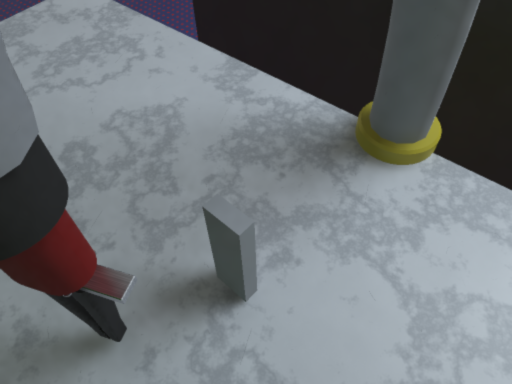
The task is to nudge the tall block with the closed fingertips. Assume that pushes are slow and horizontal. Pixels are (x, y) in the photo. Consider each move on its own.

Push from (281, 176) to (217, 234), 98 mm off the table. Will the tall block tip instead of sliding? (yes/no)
yes

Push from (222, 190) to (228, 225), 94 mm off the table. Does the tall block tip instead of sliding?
Yes
